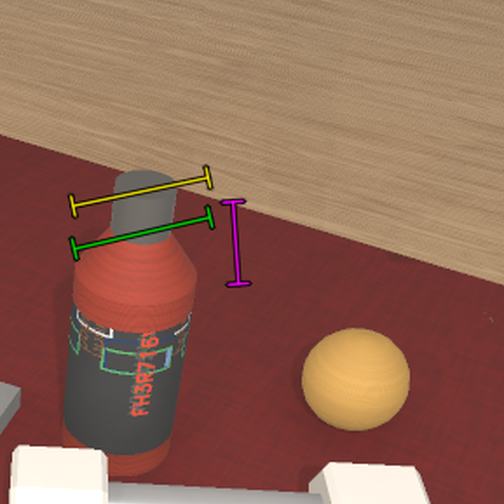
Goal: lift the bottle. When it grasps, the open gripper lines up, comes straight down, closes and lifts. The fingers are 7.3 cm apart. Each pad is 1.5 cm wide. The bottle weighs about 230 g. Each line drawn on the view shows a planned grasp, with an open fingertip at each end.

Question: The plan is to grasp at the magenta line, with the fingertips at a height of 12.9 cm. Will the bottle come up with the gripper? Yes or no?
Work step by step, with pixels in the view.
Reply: Open fingertips: [238, 284] and [233, 201]
Way in: clear.
Between the pads: nothing. They close 2.2 cm to the side of it.
Answer: No
